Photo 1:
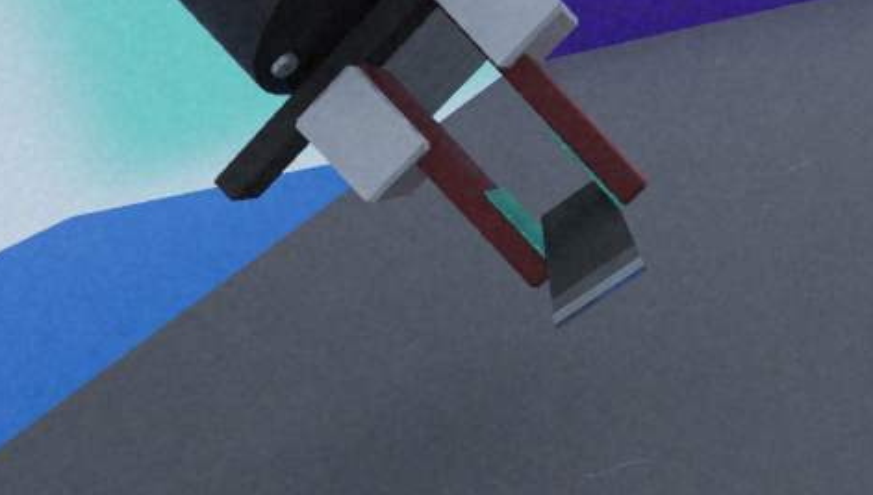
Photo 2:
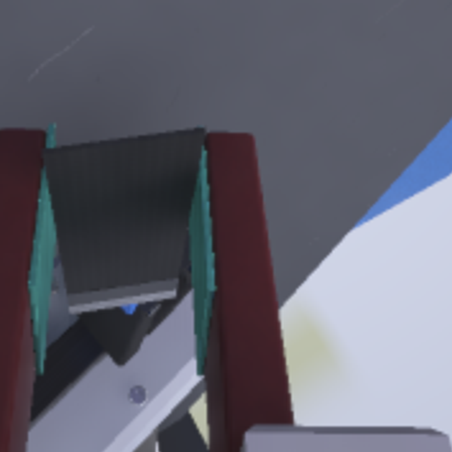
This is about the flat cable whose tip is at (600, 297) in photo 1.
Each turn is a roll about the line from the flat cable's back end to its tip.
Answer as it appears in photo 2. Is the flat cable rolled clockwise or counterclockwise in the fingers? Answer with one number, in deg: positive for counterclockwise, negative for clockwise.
9.1
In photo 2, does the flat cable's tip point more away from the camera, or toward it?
away
